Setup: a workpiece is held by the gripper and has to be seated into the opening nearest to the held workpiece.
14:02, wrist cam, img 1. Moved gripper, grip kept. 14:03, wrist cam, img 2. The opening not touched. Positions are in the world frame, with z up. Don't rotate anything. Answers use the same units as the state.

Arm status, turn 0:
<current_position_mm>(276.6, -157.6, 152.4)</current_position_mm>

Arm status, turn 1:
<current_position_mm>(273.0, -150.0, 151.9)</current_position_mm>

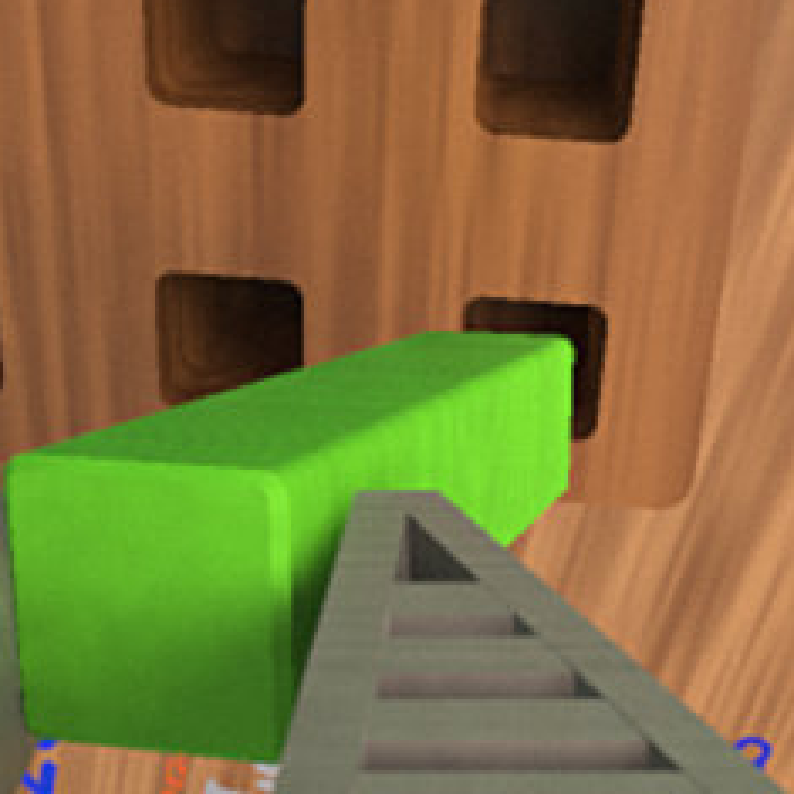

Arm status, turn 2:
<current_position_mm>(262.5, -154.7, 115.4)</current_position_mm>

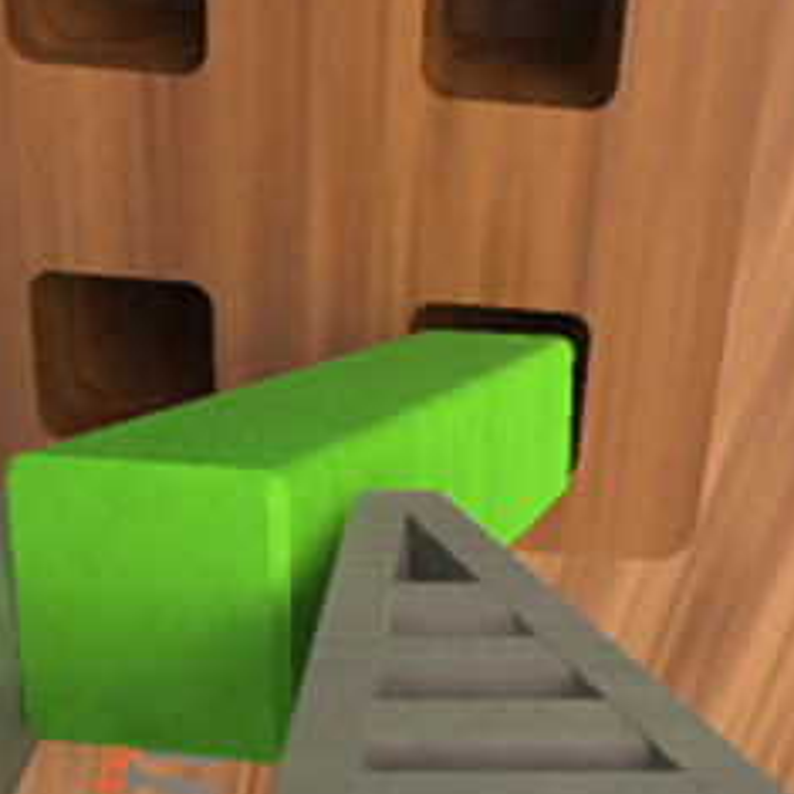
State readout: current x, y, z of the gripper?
(262.5, -154.7, 115.4)
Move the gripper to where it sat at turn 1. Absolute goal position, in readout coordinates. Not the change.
(273.0, -150.0, 151.9)
